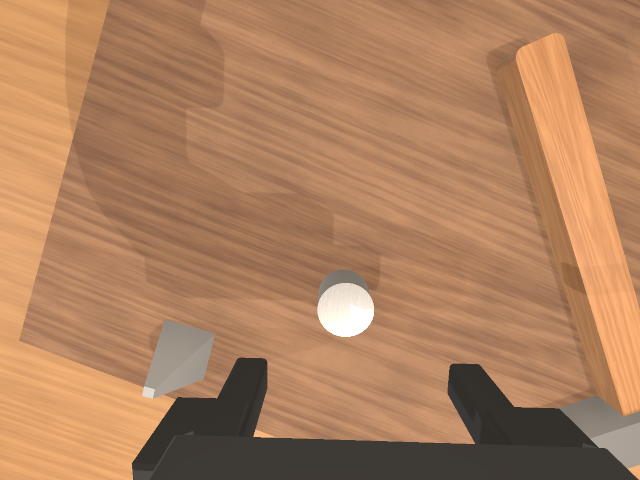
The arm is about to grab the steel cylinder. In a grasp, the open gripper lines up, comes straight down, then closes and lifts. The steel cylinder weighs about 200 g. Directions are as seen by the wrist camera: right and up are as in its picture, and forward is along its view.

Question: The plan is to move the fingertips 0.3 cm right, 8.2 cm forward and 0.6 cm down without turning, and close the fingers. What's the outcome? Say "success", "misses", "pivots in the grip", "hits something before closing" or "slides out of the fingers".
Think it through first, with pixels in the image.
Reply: Open fingertips: (291, 334) and (405, 337)
Their height above the table: 0.8 cm
Way in: clear.
Between the pads: nothing. They close 0.2 cm to the side of it.
Answer: misses

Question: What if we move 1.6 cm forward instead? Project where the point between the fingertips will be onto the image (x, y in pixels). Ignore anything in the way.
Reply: (353, 362)

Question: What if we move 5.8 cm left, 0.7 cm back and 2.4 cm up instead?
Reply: (210, 321)

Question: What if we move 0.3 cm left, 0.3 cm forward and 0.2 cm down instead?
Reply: (348, 378)

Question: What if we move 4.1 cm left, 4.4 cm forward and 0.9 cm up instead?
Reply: (272, 328)
